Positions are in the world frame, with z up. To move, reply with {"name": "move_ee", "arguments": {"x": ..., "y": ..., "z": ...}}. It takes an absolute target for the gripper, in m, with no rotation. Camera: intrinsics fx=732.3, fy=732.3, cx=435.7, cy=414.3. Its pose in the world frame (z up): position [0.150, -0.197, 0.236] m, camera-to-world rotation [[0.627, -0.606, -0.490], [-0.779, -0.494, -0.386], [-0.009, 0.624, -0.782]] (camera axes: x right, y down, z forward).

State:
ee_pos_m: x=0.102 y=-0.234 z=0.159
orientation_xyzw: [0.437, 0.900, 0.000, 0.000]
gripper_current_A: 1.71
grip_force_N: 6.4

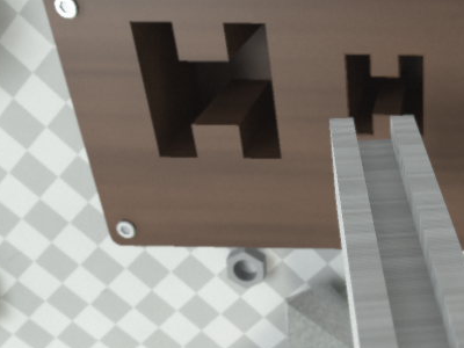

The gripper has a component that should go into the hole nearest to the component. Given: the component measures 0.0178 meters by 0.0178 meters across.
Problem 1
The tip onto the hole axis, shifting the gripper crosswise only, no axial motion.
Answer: {"name": "move_ee", "arguments": {"x": 0.107, "y": -0.232, "z": 0.159}}
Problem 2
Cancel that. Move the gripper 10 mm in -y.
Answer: {"name": "move_ee", "arguments": {"x": 0.102, "y": -0.244, "z": 0.159}}
